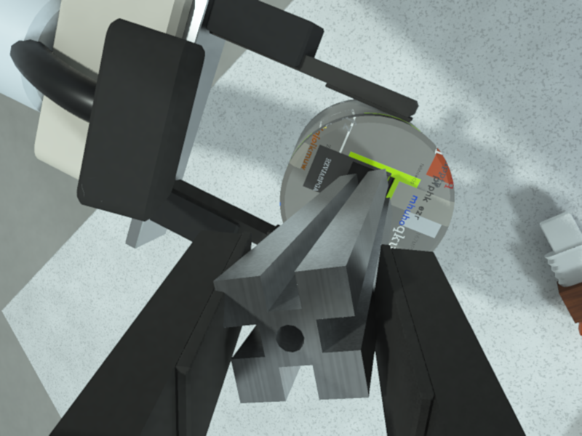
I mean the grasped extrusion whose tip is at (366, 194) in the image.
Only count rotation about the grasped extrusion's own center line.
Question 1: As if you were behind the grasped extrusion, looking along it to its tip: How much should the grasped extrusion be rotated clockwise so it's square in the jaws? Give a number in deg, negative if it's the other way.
15.4
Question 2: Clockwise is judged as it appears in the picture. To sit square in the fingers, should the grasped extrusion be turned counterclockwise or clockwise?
clockwise
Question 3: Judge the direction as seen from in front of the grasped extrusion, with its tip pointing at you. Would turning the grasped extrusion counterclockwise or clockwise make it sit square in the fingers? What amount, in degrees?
15.4 degrees counterclockwise
